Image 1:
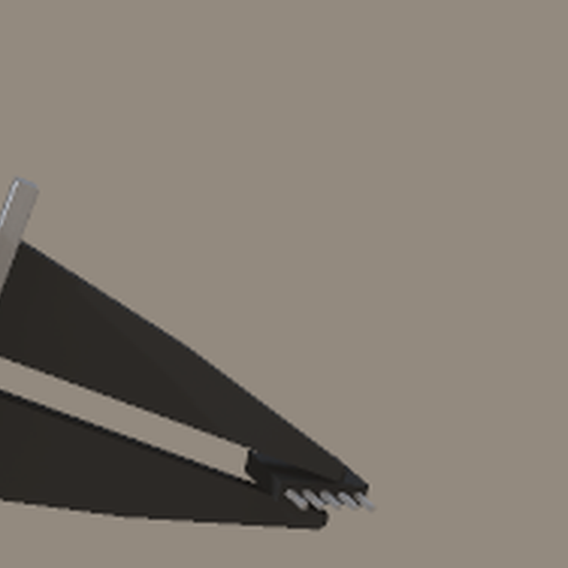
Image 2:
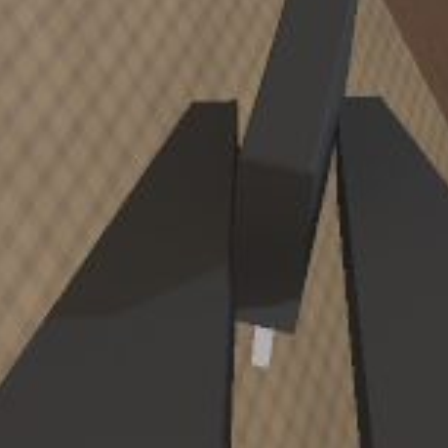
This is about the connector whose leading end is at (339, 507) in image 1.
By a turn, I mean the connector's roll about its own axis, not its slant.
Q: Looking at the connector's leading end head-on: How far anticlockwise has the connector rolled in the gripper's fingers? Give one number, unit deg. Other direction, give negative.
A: +13
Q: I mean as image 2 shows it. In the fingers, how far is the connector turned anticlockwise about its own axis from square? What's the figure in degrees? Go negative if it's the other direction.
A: -13
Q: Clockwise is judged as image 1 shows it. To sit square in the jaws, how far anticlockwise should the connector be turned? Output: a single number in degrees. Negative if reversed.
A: -13
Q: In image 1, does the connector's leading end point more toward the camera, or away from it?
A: toward
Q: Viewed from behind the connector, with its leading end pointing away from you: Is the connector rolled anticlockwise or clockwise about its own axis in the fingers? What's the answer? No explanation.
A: clockwise
